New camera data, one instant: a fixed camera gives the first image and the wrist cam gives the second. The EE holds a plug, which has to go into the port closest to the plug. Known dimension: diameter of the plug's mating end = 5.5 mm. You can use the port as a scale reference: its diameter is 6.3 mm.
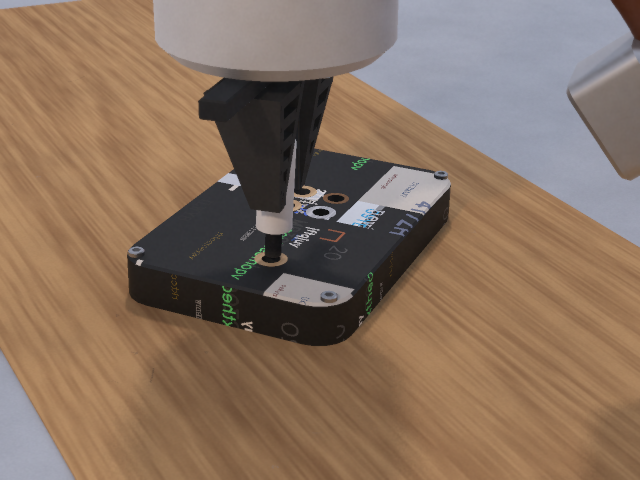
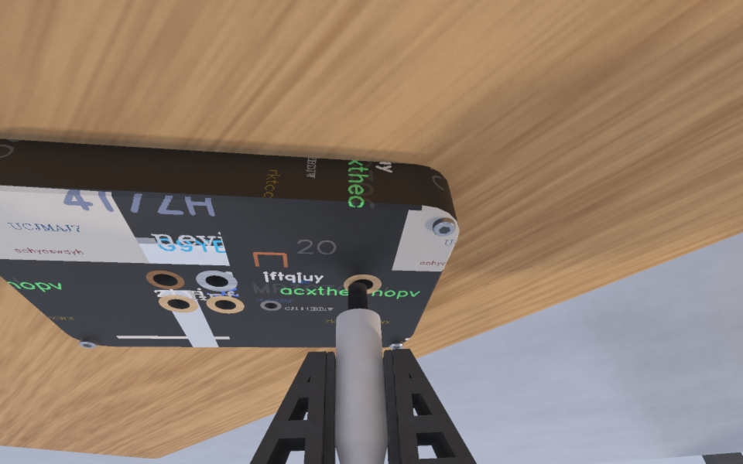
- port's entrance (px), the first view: x=271, y=258
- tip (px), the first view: x=272, y=256
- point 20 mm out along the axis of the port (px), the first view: x=271, y=203
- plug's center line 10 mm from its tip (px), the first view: x=273, y=229
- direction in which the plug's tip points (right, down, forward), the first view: [-0.05, 0.89, 0.45]
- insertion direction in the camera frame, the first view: [-0.02, 0.90, 0.44]
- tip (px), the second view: x=357, y=285
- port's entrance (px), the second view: x=362, y=284
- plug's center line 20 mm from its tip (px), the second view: x=359, y=351
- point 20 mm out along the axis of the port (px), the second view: x=364, y=351
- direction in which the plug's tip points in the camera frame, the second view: [-0.05, -0.75, 0.66]
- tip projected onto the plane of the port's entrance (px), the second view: x=357, y=284
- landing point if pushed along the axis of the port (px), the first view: x=272, y=256
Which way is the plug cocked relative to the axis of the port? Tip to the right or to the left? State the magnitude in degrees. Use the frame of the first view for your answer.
2° left
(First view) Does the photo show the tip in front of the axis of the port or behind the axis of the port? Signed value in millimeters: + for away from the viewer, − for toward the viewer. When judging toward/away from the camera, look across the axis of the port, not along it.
1.5
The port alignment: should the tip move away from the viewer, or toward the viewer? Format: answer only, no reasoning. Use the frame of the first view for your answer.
toward
